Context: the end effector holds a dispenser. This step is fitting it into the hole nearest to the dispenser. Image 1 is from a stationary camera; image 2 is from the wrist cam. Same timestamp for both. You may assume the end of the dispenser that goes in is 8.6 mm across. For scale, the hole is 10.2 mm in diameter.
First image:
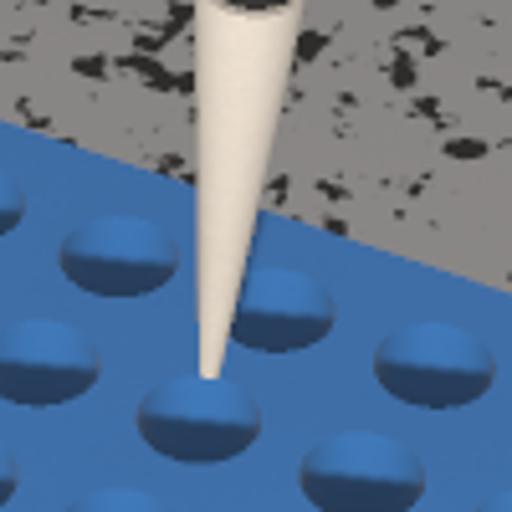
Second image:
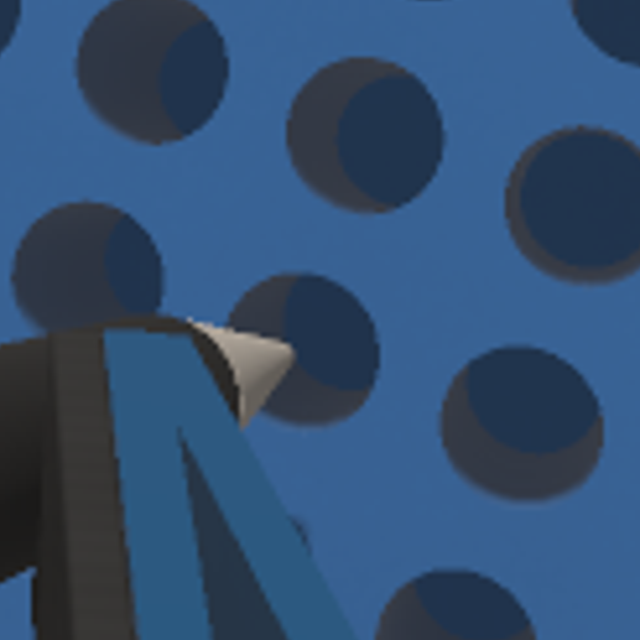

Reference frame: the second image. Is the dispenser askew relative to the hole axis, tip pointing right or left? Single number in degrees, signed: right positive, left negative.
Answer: +3
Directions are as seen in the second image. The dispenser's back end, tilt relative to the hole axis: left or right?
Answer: left
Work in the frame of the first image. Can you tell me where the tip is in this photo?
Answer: (209, 371)
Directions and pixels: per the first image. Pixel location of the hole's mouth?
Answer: (199, 419)
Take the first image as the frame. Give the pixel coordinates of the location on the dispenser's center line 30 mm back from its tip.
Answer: (240, 90)
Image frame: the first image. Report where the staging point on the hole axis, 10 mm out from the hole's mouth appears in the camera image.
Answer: (201, 330)
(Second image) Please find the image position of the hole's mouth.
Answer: (300, 352)
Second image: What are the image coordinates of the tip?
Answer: (280, 356)
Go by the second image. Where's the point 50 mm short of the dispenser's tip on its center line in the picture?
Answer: (121, 413)
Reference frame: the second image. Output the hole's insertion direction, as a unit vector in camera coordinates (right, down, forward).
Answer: [0.23, 0.16, 0.96]
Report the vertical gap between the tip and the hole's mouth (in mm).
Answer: 6 mm
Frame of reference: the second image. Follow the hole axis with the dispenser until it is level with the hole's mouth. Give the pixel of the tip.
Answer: (288, 351)
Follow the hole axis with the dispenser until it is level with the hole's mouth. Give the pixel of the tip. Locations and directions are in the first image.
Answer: (207, 420)
